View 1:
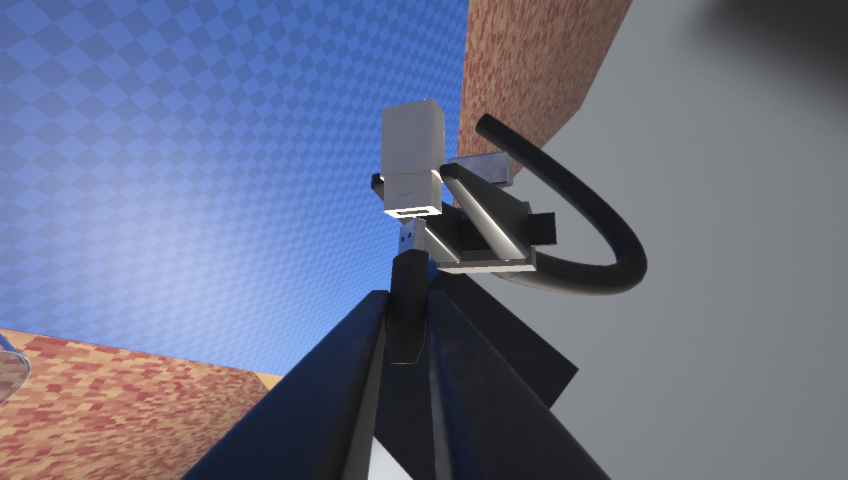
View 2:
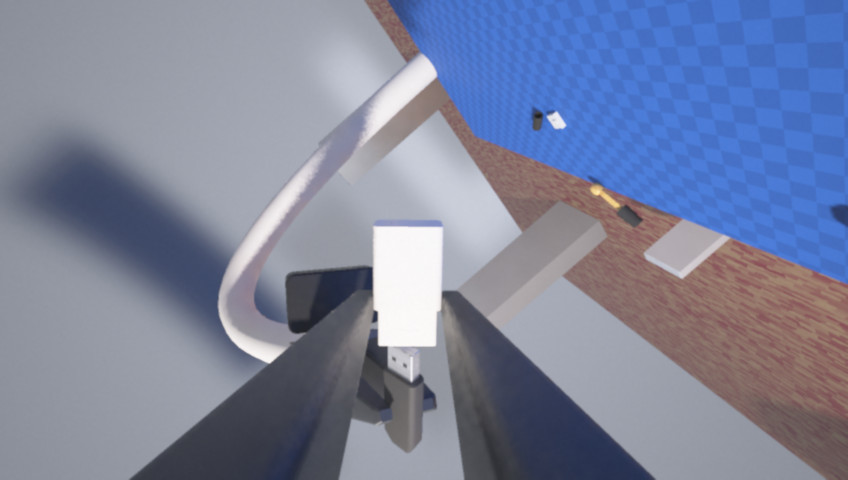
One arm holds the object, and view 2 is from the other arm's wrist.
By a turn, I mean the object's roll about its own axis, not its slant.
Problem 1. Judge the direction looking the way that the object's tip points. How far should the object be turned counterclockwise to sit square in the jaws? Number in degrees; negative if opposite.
28
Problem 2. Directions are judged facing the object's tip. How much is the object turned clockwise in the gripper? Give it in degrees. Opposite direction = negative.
-28
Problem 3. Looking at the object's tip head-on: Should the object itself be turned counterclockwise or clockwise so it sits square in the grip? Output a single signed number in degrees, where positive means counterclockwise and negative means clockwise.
-28
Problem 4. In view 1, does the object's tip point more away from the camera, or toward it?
away
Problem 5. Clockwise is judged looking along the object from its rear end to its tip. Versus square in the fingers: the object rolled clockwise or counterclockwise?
clockwise
